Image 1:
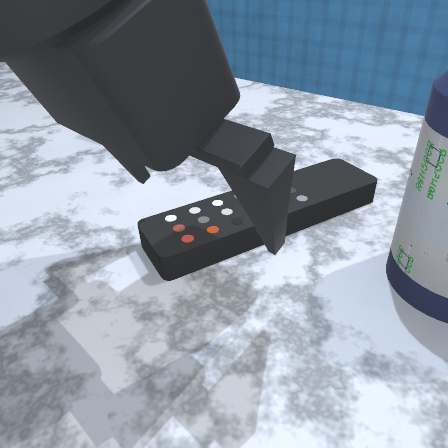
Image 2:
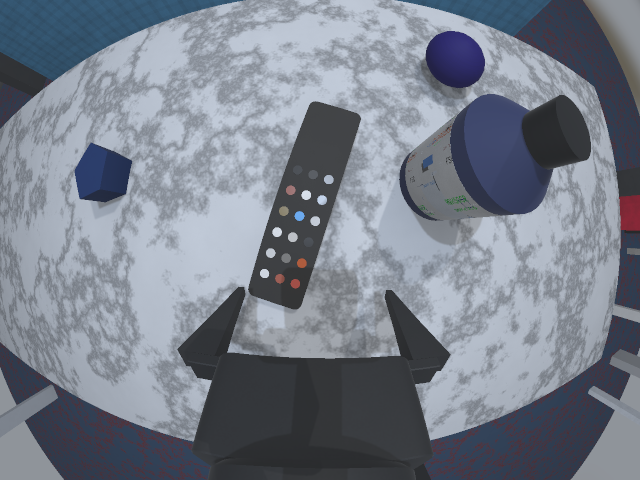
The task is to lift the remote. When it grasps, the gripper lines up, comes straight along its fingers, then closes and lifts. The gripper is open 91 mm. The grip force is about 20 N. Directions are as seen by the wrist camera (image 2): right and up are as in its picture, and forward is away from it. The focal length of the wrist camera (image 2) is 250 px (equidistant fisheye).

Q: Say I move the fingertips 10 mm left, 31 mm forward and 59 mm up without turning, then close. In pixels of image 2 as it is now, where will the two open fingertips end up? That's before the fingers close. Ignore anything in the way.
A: [244, 205] and [363, 207]

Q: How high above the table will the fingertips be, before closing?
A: 10 mm

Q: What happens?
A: It's held firmly, and lifts cleanly.

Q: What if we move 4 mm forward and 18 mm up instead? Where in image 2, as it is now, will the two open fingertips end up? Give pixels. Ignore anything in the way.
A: [245, 262] and [384, 265]

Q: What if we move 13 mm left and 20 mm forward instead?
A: [236, 284] and [360, 288]

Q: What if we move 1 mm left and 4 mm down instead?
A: [243, 297] and [383, 300]

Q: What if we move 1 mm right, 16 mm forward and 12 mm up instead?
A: [252, 269] and [381, 272]
